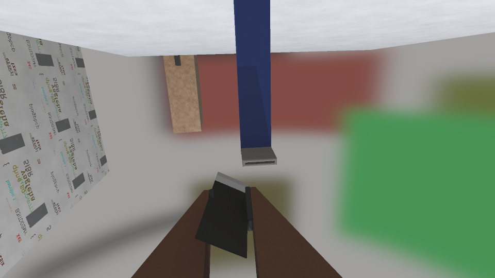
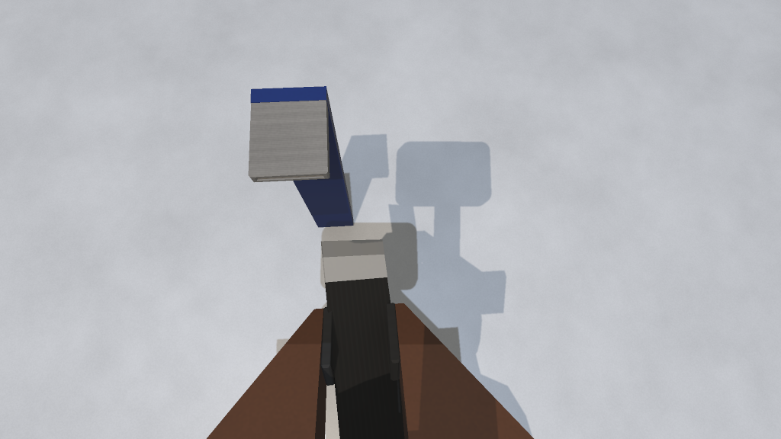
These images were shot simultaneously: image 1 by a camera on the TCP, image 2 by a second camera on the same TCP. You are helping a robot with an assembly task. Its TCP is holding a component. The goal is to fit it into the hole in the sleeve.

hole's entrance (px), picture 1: (259, 162)
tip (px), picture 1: (233, 178)
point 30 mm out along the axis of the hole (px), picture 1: (267, 187)
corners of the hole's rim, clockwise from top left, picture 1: (245, 162), (274, 160), (274, 162), (245, 164)
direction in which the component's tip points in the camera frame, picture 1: [0.01, -0.25, 0.97]
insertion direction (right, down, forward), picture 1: [-0.06, -0.28, 0.96]
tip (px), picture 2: (352, 240)
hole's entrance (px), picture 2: (290, 178)
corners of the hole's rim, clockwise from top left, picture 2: (255, 178), (322, 175), (323, 177), (257, 180)
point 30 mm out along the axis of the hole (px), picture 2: (289, 292)
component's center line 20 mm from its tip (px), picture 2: (362, 321)
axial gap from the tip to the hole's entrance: 18.0 mm
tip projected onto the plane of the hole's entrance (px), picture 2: (350, 174)
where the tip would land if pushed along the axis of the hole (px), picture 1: (232, 164)

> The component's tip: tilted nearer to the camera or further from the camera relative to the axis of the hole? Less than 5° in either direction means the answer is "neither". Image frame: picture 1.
neither

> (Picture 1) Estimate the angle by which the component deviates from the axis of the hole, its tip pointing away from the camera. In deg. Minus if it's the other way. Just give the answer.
2.8

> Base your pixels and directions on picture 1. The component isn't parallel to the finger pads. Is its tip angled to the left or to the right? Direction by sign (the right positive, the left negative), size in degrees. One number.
4.0

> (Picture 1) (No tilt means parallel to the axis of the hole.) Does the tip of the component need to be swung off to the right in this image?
No.

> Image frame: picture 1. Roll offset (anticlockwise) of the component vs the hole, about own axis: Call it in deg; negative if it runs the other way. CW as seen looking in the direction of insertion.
-27.0

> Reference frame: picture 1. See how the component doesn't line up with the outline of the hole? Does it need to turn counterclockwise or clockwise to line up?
counterclockwise

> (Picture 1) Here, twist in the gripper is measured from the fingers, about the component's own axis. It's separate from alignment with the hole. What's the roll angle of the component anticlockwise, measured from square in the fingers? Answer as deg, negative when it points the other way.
-27.1
